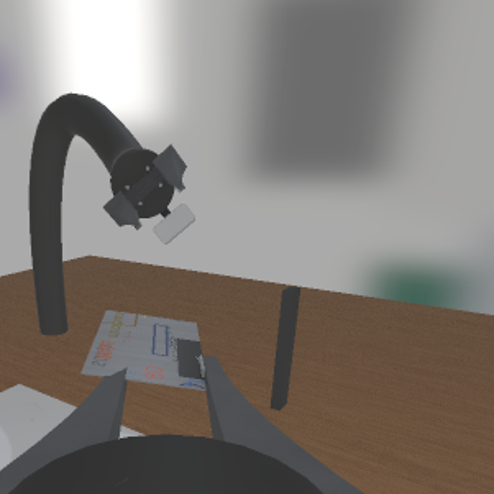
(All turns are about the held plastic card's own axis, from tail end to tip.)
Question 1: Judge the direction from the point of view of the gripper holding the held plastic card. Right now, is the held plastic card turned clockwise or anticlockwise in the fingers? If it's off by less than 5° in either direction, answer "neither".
Clockwise

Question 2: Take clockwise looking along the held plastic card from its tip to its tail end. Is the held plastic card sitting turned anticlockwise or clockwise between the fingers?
Anticlockwise

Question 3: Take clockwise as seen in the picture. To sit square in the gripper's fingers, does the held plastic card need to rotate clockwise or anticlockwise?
Anticlockwise
